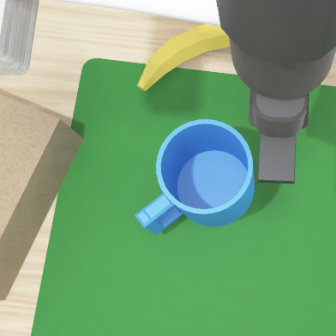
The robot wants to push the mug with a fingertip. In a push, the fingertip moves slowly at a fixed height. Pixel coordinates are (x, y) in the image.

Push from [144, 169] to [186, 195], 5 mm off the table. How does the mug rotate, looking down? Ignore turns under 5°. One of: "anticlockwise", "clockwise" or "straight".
anticlockwise

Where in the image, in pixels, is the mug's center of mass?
[204, 183]

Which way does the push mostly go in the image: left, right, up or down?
right
